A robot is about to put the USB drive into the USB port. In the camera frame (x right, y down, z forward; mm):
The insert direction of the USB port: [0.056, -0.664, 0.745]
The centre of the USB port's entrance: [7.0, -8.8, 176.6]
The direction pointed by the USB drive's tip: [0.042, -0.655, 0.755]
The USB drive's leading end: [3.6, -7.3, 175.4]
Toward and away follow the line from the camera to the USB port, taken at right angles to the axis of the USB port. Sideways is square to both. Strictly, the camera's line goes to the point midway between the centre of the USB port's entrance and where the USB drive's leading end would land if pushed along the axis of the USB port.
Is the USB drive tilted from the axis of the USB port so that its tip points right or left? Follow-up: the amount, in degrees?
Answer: 1° left
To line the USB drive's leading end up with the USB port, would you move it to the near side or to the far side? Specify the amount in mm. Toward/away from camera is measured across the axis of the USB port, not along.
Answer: 0 mm
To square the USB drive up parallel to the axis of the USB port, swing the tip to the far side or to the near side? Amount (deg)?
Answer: 1° to the near side
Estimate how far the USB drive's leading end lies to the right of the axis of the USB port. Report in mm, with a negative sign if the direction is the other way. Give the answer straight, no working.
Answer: -3
